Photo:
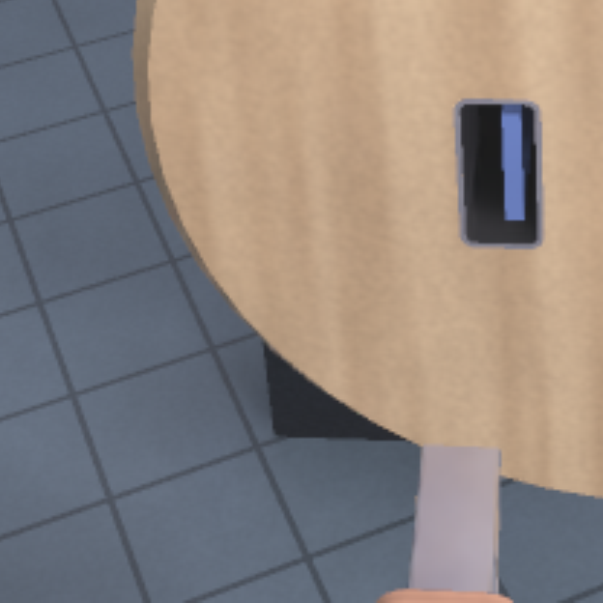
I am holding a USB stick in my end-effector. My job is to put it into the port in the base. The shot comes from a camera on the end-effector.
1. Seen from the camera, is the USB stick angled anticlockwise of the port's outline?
No
